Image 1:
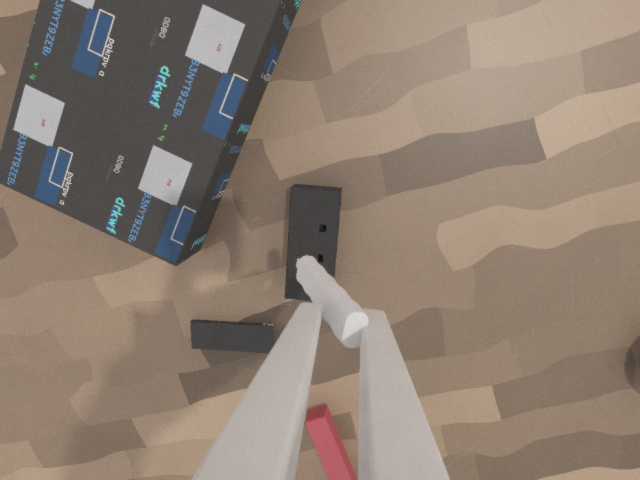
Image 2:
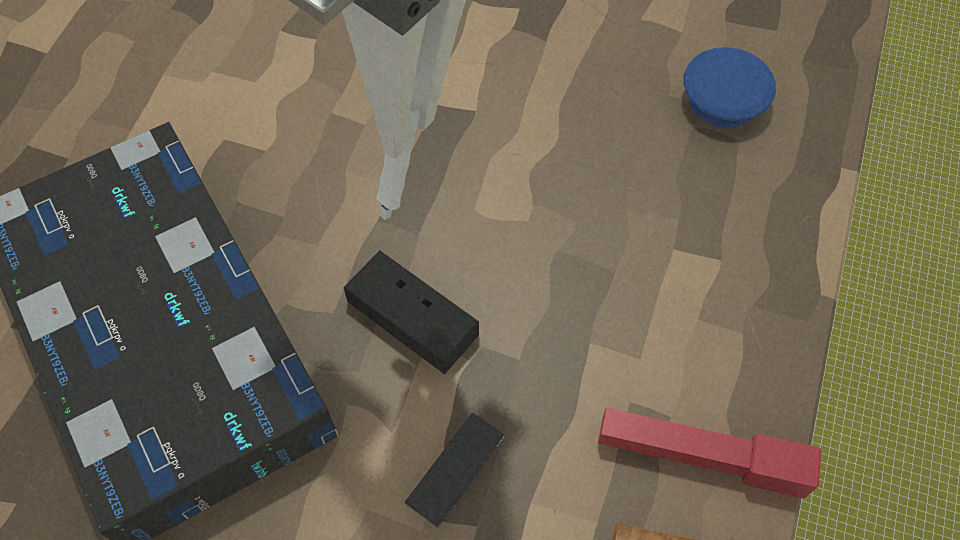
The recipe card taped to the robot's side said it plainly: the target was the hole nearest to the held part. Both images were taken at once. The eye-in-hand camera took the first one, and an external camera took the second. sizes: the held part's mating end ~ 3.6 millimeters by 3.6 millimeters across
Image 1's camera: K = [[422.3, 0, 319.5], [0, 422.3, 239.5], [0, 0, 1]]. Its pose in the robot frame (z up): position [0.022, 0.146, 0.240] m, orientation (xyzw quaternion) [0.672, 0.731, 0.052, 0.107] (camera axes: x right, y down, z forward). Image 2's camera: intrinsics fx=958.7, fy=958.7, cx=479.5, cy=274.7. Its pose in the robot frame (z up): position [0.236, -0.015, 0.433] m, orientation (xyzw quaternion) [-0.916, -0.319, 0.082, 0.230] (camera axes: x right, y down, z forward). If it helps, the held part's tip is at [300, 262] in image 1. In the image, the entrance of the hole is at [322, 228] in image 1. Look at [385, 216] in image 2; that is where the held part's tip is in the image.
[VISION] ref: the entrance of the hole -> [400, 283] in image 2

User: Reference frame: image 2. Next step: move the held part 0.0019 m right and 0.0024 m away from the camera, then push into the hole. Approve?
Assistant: Not yet. Swing the held part's back end 16° left and 14° towards the camera, pivoting on its tip. Turn it 7° counterclockwise, as seen from its back end. Then make that move, and guide it straight in.

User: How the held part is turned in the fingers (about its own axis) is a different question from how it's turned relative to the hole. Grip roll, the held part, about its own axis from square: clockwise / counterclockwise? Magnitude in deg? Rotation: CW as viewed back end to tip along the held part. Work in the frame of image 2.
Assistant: Can't tell exactly from this view: somewhere between 27° clockwise and 9° counterclockwise. I'd look again from closer, or from another side.

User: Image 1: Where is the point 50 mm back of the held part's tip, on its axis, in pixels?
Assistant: [343, 315]

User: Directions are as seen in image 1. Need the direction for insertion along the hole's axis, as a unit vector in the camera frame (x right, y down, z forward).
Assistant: [0.09, -0.22, 0.97]

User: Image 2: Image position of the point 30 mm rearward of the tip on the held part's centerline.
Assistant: [396, 162]

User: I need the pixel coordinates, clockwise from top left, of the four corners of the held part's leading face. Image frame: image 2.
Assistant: [379, 215], [385, 212], [391, 217], [384, 220]

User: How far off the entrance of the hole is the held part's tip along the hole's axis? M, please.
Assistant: 0.0674 m

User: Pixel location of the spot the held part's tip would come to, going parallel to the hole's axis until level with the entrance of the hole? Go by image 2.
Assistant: [397, 288]

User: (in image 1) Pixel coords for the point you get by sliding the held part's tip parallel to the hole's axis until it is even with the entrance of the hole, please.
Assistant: [317, 228]
